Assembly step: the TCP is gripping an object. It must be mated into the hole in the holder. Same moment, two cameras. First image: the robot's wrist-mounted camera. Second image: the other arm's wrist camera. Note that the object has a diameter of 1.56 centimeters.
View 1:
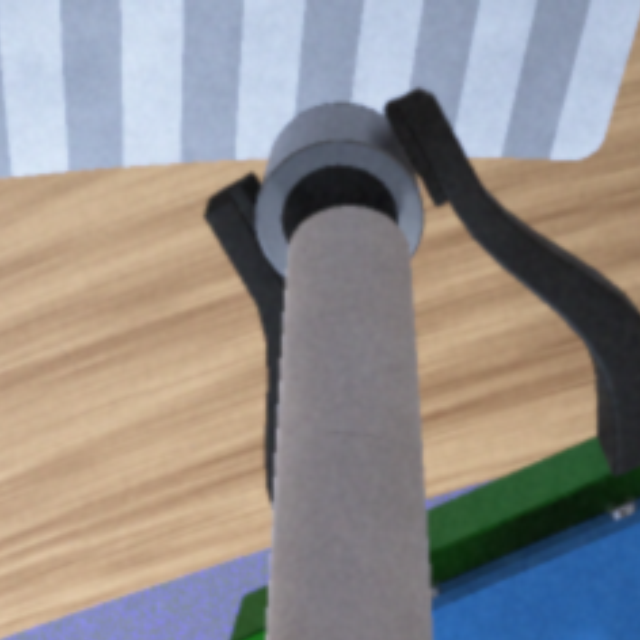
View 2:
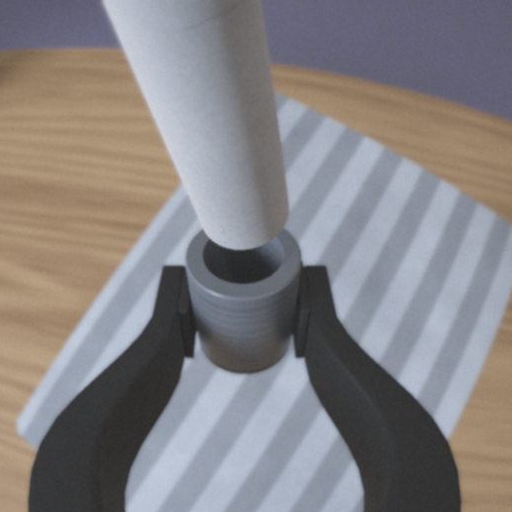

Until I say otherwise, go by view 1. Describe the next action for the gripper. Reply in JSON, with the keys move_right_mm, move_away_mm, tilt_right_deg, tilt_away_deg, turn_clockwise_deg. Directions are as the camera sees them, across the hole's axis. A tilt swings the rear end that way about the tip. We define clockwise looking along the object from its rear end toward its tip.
{"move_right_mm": -1.2, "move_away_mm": -1.4, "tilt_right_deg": 0, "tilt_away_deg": -17, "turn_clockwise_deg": 0}
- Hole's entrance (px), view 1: (339, 219)
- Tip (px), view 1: (349, 256)
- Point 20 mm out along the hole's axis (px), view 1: (339, 264)
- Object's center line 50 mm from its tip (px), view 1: (349, 547)
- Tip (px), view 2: (244, 210)
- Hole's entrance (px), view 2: (243, 252)
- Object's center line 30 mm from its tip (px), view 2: (205, 73)
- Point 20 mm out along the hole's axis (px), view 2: (241, 168)
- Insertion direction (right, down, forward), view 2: [0.01, 0.64, 0.77]
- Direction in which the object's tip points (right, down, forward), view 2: [0.15, 0.41, 0.90]
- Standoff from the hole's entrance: 12.5 mm
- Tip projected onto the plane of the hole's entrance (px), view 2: (245, 259)
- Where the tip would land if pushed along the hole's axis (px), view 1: (349, 229)
